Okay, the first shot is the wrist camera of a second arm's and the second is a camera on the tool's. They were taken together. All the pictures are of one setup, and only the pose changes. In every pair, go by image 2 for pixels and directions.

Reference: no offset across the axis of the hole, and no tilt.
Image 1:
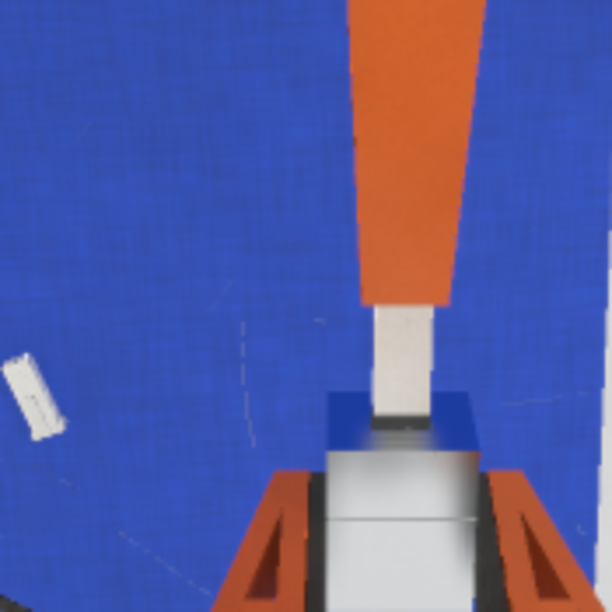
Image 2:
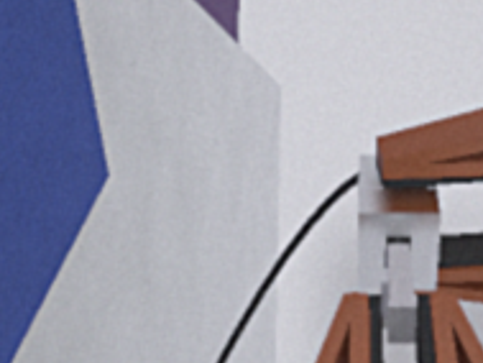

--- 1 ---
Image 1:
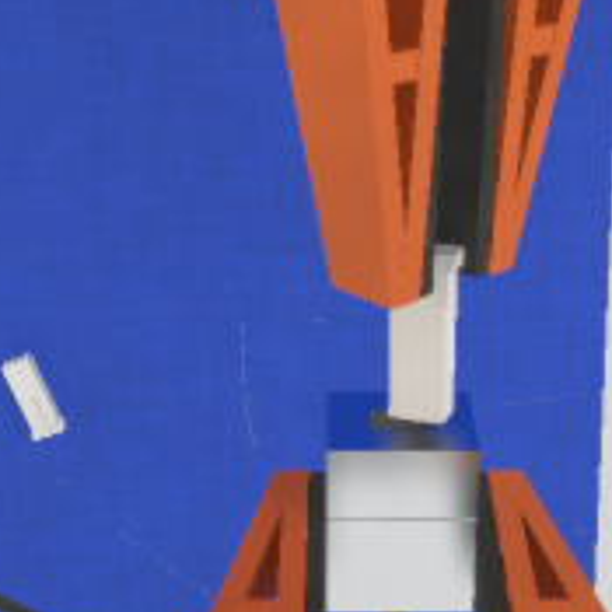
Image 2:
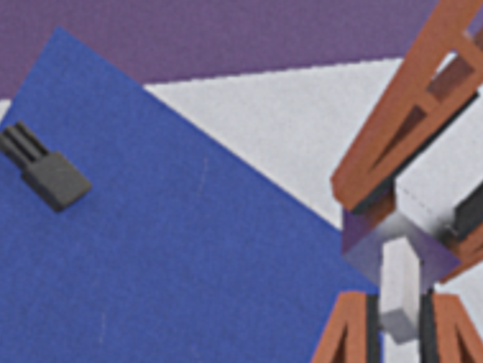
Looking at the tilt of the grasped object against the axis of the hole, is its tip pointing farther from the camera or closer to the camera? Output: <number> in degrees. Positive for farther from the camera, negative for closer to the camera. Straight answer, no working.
-4

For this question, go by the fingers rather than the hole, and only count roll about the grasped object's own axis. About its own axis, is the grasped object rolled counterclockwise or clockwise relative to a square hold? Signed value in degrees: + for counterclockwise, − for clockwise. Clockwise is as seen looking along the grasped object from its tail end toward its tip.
27

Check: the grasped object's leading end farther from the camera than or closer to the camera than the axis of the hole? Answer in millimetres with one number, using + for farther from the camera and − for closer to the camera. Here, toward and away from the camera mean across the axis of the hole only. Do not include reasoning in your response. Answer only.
-3.3
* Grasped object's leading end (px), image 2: (401, 251)

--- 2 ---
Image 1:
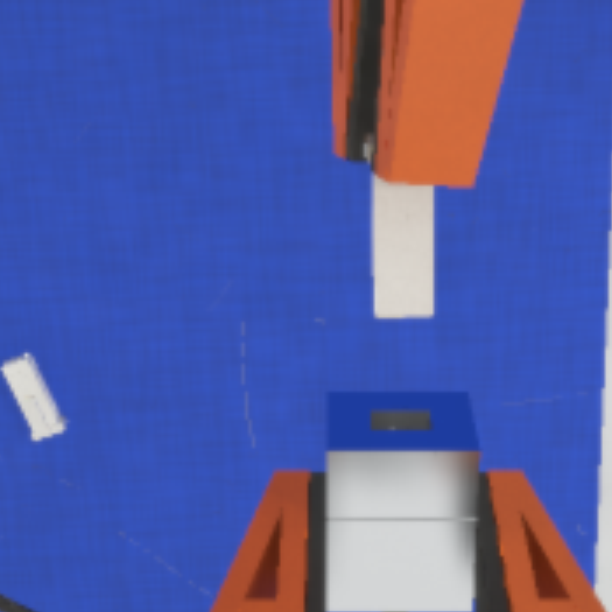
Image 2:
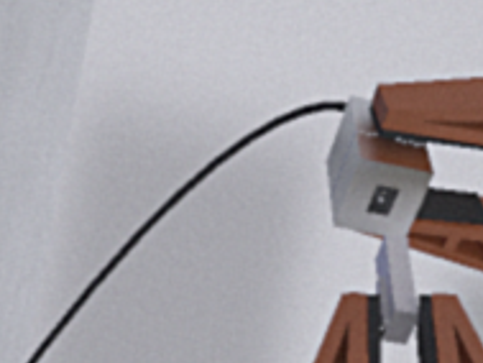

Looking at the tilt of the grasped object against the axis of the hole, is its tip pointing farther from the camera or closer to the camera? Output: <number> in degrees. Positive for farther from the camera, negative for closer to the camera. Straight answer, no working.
-1

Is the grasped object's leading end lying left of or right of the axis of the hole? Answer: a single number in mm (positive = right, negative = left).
-0.2

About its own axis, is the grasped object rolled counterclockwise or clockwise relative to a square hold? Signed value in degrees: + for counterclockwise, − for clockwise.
-16

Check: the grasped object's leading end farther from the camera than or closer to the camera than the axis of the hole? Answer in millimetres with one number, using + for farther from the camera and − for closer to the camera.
-0.1
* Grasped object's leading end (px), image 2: (390, 247)

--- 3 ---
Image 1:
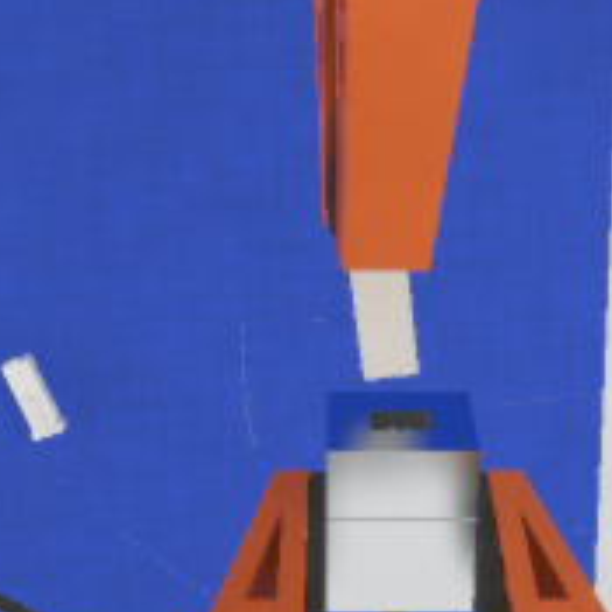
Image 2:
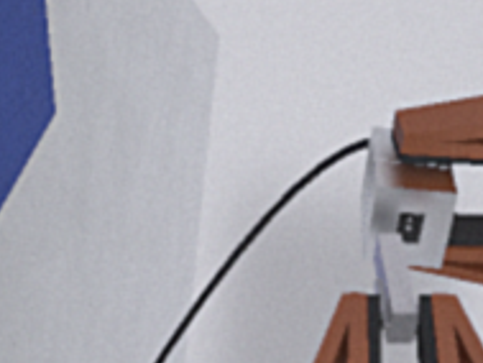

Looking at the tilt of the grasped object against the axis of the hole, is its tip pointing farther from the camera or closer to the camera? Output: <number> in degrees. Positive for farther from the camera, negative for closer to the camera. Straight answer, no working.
-8

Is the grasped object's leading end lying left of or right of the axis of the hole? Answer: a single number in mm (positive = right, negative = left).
-5.0

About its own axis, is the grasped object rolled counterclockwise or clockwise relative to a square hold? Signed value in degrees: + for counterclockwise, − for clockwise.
-6

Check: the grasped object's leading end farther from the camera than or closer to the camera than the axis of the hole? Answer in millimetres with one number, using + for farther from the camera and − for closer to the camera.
0.0
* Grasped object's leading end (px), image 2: (386, 245)

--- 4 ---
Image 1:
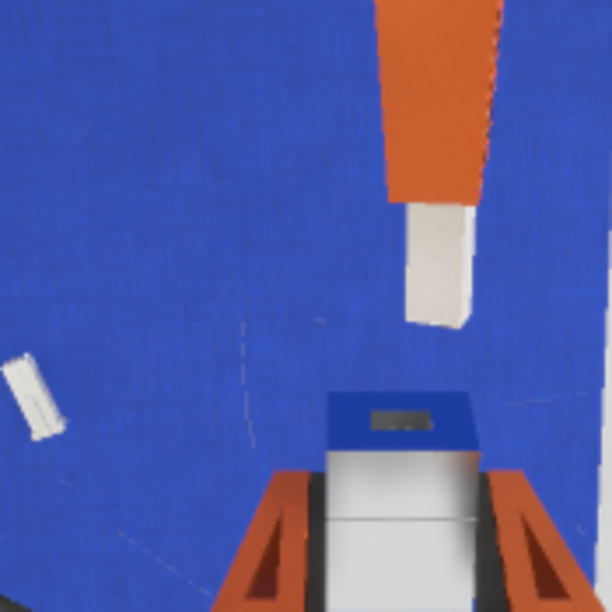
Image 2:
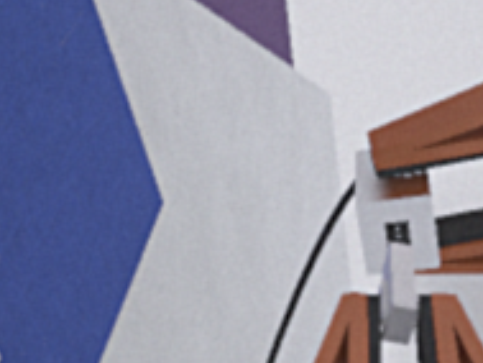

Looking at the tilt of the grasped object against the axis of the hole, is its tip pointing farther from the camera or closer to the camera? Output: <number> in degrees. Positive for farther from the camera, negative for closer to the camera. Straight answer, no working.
0

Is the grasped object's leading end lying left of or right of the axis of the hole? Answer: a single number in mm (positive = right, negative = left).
-0.5

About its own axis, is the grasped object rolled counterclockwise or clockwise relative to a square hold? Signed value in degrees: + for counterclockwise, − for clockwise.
-12

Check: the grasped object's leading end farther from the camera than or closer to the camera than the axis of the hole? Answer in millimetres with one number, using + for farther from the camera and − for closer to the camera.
-4.3
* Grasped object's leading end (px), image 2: (396, 257)
